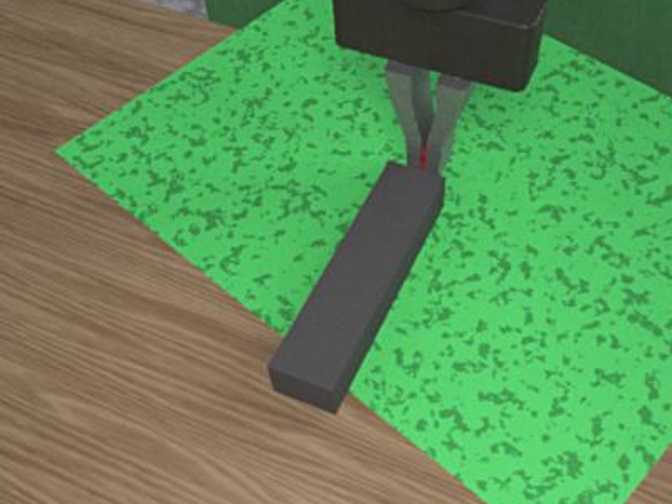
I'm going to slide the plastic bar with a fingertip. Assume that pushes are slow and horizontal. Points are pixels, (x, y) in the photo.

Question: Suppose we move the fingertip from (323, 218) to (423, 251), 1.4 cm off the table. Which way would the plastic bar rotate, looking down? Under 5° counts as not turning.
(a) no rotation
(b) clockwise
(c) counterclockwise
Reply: b
